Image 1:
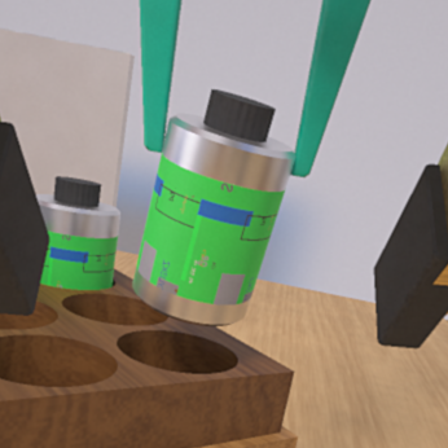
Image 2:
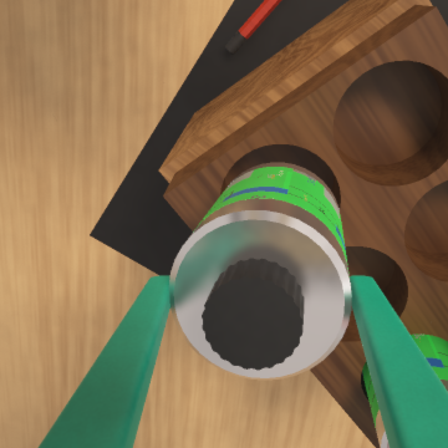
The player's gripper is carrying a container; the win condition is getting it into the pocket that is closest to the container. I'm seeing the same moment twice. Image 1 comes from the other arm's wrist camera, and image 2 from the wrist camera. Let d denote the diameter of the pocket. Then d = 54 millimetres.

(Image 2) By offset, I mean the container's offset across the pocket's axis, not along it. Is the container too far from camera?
No
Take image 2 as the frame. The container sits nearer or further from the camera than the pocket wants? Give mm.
Nearer, 1.3 mm.
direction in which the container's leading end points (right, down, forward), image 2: [0.11, -0.23, 0.97]
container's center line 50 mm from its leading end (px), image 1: (220, 186)
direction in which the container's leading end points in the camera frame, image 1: [-0.27, 0.86, 0.43]
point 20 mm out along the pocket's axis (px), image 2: (280, 221)
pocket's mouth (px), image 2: (280, 202)
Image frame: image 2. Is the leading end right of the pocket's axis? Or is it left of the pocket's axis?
left
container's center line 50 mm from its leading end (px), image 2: (265, 270)
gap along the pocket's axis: 23.2 mm
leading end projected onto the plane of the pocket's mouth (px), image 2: (277, 199)
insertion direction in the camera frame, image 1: [-0.18, 0.93, 0.32]
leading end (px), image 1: (189, 300)
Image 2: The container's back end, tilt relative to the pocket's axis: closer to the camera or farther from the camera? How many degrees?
closer, 8°
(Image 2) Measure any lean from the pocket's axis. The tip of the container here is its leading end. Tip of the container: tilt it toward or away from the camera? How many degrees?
Toward, 8°
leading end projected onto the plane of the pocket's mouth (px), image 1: (180, 351)
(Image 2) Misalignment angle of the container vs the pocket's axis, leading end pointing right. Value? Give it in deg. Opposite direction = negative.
5
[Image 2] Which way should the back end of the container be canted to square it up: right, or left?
It should be canted right.
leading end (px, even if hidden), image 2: (278, 222)
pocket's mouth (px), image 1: (178, 350)
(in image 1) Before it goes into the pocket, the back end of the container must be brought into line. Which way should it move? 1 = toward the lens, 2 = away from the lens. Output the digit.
2
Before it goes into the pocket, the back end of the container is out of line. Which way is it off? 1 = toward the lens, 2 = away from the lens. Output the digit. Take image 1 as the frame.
1
